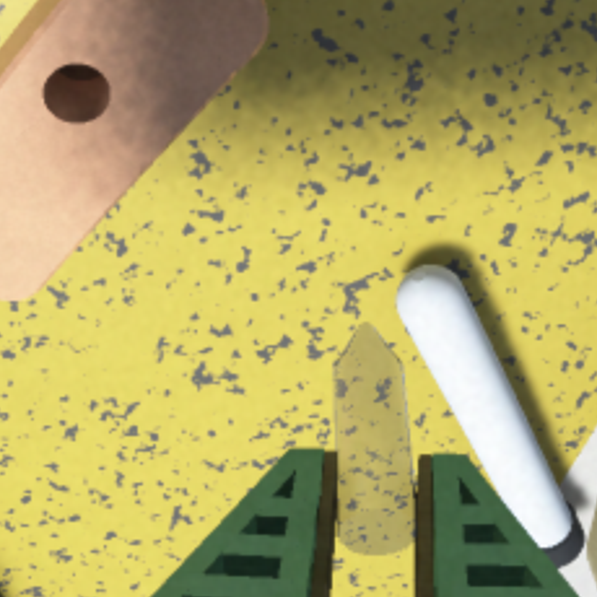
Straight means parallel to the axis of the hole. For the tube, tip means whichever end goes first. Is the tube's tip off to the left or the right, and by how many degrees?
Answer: The right, 7°
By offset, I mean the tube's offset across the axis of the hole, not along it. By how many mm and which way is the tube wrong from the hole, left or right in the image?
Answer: 41.0 mm right
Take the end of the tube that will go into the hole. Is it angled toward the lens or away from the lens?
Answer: Toward the lens
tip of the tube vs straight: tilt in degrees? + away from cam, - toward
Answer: -2°
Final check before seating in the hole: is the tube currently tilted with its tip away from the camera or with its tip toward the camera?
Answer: It is tilted with its tip 2° toward the camera.
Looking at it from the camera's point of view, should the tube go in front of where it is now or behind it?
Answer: front
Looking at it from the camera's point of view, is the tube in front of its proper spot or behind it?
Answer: behind
